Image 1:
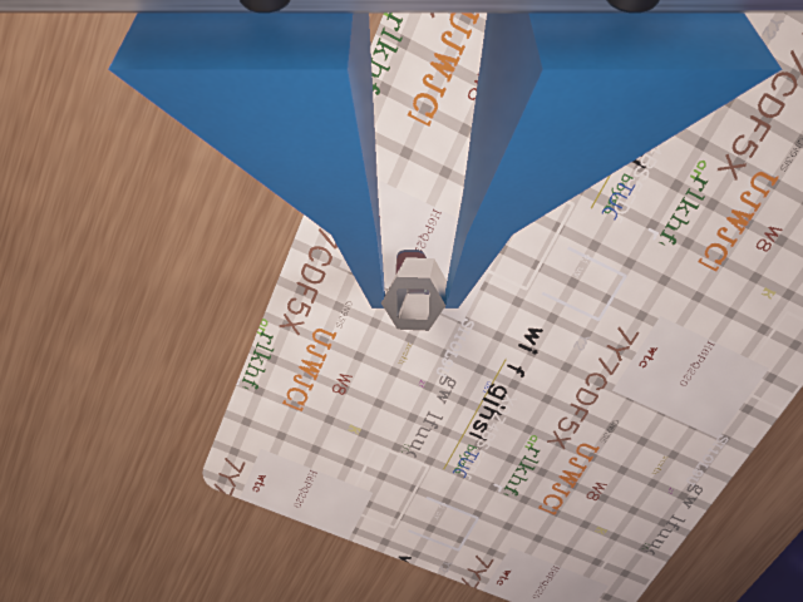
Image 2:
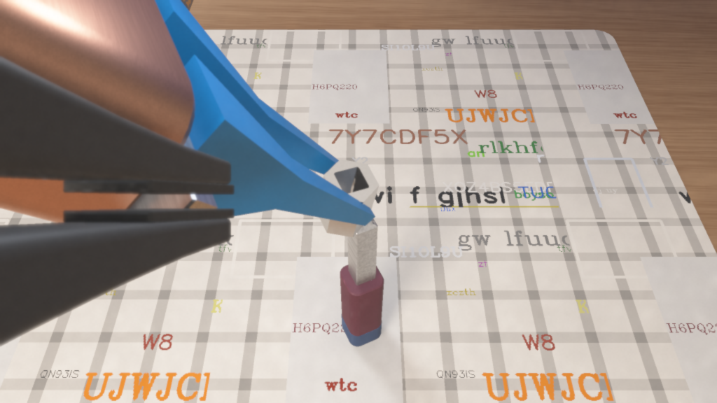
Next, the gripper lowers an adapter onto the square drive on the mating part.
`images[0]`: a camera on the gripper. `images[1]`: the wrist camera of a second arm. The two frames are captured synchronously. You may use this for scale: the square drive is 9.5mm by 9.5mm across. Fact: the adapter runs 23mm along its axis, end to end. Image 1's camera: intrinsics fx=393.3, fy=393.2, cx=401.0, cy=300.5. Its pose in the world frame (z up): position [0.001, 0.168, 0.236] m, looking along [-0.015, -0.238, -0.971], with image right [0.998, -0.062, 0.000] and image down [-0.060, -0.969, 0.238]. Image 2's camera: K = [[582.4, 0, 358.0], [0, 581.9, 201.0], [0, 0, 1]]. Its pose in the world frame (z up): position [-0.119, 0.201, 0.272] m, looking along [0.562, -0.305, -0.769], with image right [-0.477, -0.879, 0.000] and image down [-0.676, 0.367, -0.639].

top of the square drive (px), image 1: (416, 300)
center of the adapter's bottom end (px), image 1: (420, 281)
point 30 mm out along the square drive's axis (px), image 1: (420, 323)
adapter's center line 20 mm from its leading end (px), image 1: (414, 300)
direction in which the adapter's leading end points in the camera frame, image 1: [0.14, -0.35, 0.93]
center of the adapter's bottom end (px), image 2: (342, 216)
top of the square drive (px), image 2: (362, 218)
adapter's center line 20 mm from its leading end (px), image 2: (350, 185)
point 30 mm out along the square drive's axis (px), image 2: (362, 166)
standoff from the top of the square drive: 5 mm
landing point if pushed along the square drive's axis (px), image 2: (342, 224)
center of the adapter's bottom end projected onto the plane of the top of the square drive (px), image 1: (419, 278)

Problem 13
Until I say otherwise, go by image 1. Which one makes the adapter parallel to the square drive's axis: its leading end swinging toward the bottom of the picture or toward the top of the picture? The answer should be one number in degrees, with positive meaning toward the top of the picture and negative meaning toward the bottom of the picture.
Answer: -7

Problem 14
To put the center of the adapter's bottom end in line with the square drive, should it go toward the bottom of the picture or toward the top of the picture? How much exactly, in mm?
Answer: down, 8 mm

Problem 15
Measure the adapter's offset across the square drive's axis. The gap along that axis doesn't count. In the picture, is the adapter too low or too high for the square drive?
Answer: It's too high in the picture.

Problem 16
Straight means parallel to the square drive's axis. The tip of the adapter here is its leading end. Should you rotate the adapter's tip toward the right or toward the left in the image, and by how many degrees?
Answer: Toward the left, 8°

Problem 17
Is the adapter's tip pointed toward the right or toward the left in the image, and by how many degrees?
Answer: Toward the right, 8°
